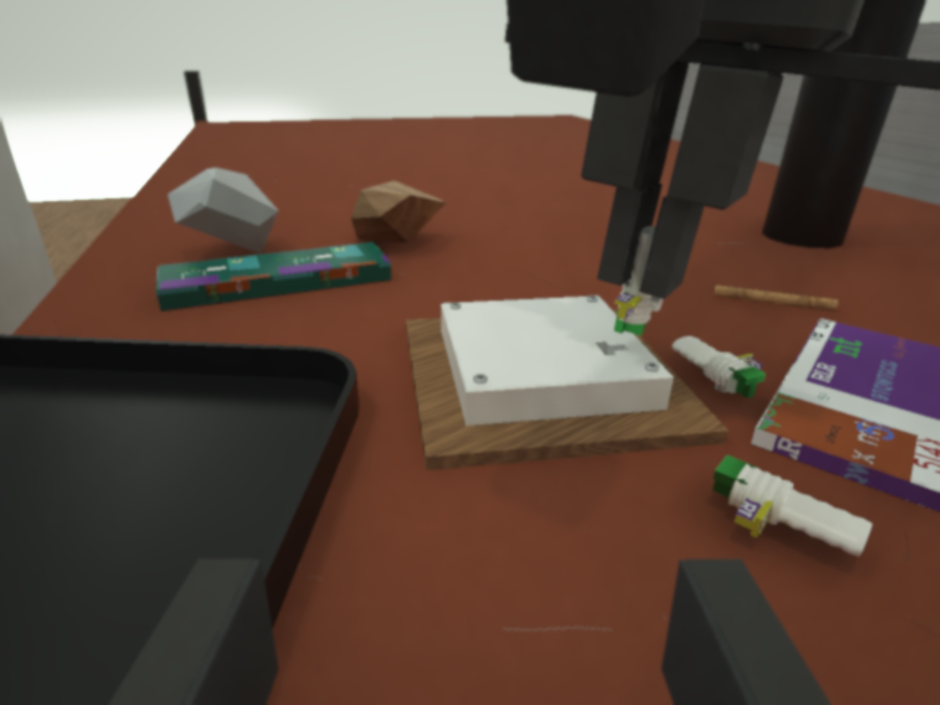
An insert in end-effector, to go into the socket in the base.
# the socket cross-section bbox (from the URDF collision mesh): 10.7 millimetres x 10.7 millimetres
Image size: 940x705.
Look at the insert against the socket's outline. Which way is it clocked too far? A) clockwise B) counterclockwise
A
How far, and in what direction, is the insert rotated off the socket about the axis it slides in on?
43 degrees clockwise
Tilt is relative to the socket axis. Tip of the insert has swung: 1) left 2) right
1
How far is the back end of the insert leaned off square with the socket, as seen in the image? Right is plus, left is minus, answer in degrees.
3°
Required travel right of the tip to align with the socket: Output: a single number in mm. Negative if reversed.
-4.9
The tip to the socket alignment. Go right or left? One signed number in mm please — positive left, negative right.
+4.9
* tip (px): [630, 330]
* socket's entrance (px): [613, 347]
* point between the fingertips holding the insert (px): [640, 281]
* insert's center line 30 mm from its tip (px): [647, 252]
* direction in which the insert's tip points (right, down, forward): [-0.06, 0.88, 0.48]
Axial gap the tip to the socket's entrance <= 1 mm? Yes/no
no
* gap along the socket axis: 7.2 mm
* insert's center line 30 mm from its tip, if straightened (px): [642, 251]
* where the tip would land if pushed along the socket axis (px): [627, 348]
